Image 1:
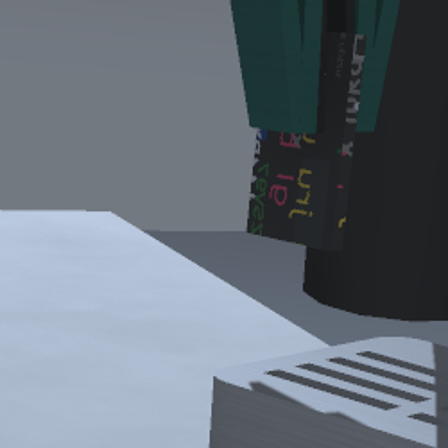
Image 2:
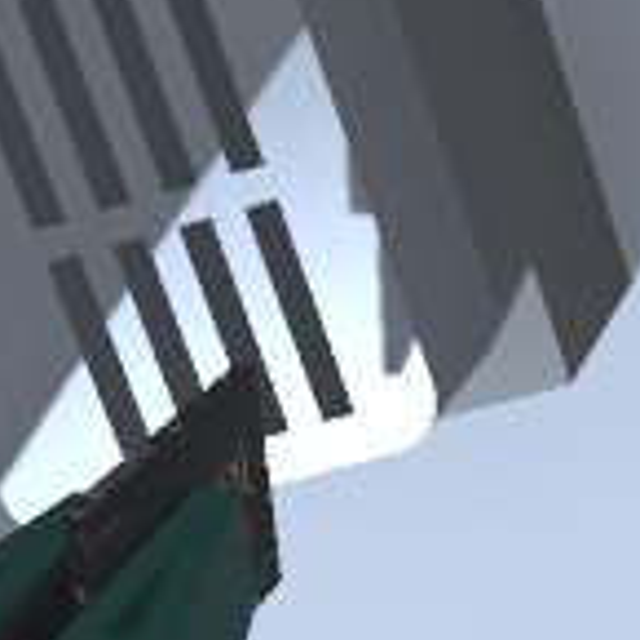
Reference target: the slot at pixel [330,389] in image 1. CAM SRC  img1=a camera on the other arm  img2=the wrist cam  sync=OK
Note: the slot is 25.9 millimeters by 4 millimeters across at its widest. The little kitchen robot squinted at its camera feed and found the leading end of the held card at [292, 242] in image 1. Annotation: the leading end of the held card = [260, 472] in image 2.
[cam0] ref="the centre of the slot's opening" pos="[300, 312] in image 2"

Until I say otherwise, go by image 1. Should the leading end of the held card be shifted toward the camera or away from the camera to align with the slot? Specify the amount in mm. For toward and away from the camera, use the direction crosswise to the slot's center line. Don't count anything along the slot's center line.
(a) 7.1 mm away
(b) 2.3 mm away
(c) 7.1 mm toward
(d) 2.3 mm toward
c
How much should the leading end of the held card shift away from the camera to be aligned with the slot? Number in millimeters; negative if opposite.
-7.1
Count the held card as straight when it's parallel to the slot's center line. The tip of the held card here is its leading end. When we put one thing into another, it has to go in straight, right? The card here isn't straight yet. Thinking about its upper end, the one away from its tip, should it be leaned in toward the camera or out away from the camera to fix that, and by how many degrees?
In toward the camera, 7 degrees.
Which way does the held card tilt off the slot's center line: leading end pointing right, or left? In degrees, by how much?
Left, 2°
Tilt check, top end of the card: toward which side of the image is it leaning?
Right
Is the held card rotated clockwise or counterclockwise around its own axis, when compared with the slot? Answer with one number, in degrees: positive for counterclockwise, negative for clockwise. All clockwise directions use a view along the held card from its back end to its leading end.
-16
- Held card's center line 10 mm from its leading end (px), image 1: [299, 177]
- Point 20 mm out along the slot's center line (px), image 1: [342, 264]
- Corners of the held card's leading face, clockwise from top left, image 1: [246, 232], [256, 233], [341, 252], [330, 251]
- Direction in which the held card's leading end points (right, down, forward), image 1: [-0.12, 0.95, 0.29]
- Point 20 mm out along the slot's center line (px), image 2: [232, 370]
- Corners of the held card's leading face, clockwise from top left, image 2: [236, 362], [256, 363], [283, 578], [263, 577]
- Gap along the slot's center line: 21.4 mm
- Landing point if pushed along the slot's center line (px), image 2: [329, 401]
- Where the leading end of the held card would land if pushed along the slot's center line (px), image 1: [282, 373]
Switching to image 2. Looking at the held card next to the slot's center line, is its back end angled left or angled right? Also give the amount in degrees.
Left, 5°
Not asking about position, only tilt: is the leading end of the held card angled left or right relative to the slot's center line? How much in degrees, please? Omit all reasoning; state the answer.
Right, 5°
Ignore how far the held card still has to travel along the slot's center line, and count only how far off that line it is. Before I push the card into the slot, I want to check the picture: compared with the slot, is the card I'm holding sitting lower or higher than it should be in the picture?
lower
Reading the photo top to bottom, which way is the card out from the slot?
Toward the bottom
